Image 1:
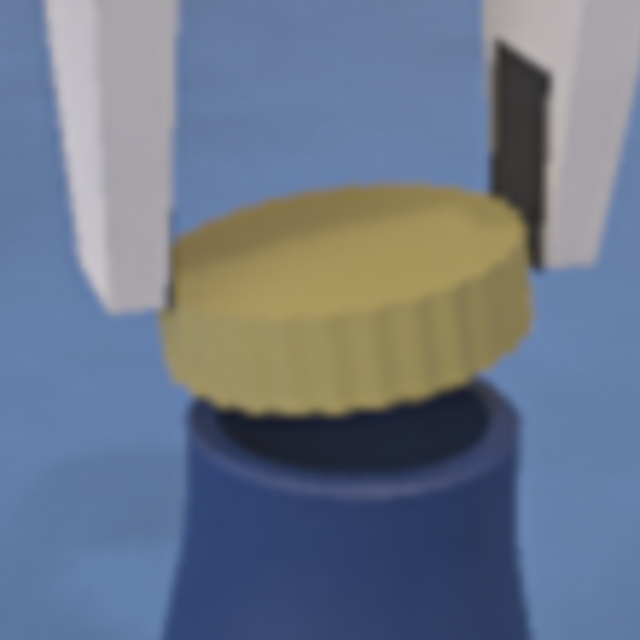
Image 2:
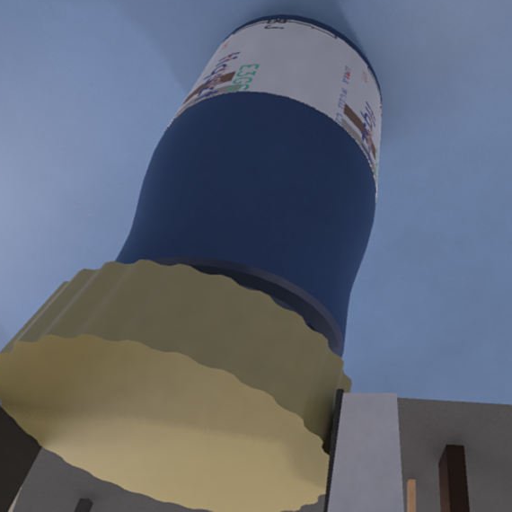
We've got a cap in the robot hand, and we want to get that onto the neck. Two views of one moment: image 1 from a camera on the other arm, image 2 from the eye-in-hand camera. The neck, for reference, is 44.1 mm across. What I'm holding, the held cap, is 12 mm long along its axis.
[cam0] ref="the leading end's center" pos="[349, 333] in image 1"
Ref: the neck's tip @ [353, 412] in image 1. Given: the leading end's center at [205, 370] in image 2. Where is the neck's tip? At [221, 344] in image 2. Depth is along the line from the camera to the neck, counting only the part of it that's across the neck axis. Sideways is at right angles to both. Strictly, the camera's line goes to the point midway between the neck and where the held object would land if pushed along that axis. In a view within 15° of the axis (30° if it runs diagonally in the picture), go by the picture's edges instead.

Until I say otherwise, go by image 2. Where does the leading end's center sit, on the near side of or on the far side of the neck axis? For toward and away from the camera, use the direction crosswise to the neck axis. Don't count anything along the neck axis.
near side
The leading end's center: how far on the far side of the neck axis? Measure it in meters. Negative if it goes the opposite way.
-0.0054
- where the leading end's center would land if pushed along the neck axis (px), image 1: [347, 394]
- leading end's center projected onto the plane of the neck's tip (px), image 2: [219, 326]
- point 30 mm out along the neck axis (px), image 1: [357, 193]
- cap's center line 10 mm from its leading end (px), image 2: [176, 428]
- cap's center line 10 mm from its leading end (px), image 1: [339, 262]
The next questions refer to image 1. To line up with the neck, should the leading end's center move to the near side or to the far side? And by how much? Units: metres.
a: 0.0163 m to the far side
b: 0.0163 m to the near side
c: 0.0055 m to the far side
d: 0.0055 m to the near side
d
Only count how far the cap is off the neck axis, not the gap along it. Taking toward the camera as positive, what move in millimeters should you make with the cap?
5.5 mm
